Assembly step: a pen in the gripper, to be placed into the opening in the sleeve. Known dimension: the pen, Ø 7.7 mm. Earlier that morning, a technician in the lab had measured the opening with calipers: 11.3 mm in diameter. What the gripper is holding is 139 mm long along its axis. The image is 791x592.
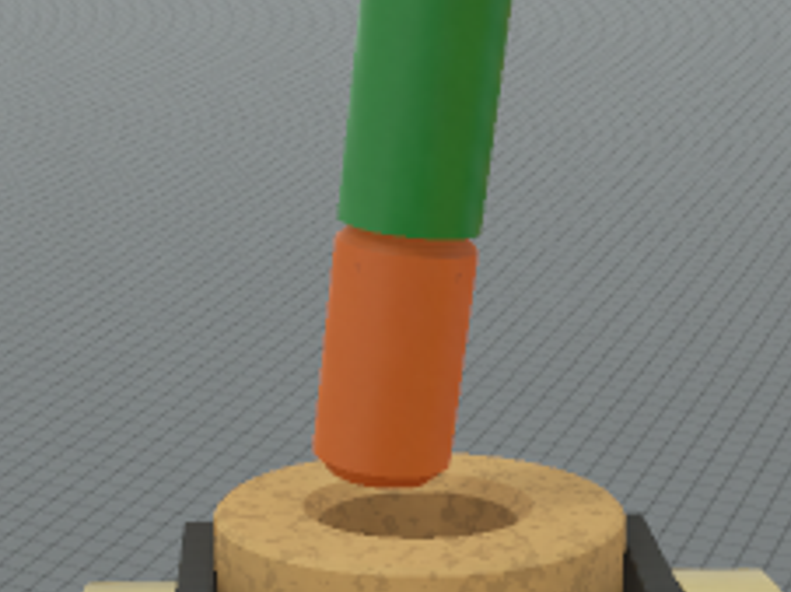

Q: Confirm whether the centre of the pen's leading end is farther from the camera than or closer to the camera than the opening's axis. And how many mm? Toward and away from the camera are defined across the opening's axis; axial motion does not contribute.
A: Closer, 0.9 mm

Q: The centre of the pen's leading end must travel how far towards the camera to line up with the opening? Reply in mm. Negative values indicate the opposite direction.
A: -0.9

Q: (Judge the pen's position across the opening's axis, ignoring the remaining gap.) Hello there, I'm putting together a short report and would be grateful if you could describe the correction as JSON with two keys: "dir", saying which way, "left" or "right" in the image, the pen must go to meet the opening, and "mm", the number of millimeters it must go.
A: {"dir": "right", "mm": 2.2}

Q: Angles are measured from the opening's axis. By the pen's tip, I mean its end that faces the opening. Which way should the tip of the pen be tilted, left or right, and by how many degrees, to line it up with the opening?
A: Right, 6.8 degrees

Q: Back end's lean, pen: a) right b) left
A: a

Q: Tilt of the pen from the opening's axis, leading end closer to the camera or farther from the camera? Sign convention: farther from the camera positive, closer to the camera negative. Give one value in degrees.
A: +2.3
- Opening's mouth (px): (417, 503)
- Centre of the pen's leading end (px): (379, 472)
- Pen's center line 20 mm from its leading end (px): (423, 107)
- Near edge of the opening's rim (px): (418, 533)
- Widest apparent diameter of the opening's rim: 198 px
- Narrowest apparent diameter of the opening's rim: 57 px
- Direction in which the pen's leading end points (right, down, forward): [-0.10, 0.93, 0.35]
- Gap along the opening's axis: 2.1 mm
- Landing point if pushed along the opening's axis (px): (379, 508)
